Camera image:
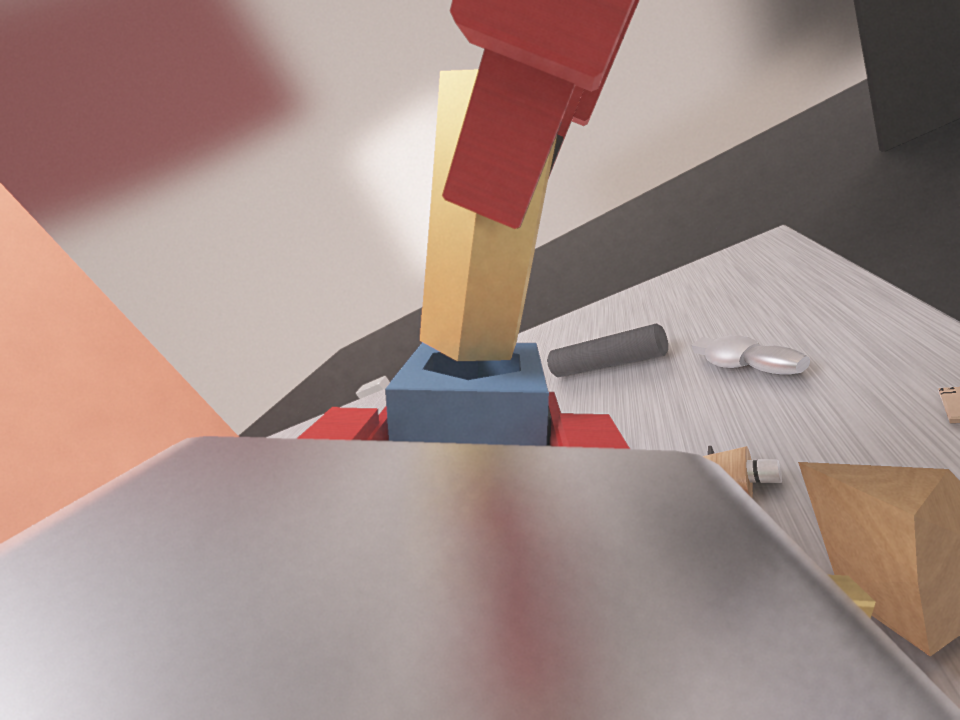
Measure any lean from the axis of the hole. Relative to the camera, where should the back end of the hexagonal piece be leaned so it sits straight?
Away from the camera
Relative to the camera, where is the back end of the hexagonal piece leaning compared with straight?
Toward the camera
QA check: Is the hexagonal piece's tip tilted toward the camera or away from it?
The tip is tilted 8° away from the camera.
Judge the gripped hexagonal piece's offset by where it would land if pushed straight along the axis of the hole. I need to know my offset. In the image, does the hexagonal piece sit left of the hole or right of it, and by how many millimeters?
Left of it, 1 mm
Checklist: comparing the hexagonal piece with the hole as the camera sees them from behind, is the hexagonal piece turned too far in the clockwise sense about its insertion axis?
Yes
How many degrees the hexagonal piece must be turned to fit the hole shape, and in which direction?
7° counterclockwise
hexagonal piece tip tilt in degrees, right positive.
-8
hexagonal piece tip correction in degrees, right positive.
8
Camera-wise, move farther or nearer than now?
Nearer
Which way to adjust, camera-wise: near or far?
Near.
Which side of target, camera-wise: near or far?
Far.
